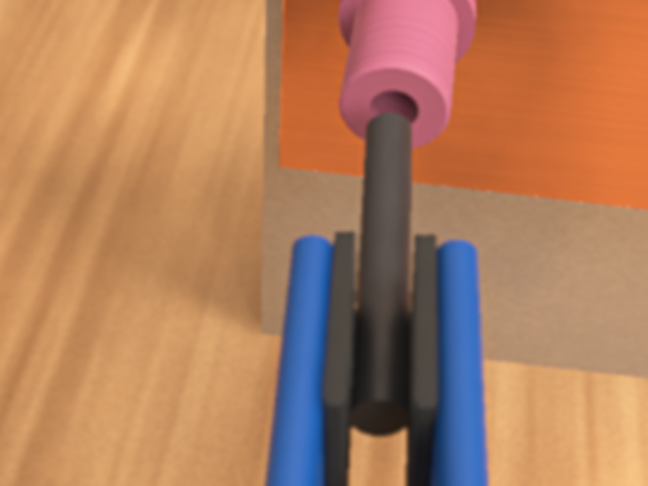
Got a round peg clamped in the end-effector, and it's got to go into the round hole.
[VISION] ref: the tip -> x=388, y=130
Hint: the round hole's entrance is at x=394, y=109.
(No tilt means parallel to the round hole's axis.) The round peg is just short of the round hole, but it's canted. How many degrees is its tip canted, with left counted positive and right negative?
+4°
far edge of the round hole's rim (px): x=391, y=128
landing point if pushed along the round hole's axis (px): x=395, y=84
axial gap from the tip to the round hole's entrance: 7.6 mm
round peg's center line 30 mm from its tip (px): x=381, y=367
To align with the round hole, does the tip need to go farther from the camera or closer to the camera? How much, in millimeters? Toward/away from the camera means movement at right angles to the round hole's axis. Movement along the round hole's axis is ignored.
farther, 3.4 mm
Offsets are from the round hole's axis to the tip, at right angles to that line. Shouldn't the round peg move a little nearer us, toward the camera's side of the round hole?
No
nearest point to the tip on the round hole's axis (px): x=387, y=156
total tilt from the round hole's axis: 4°
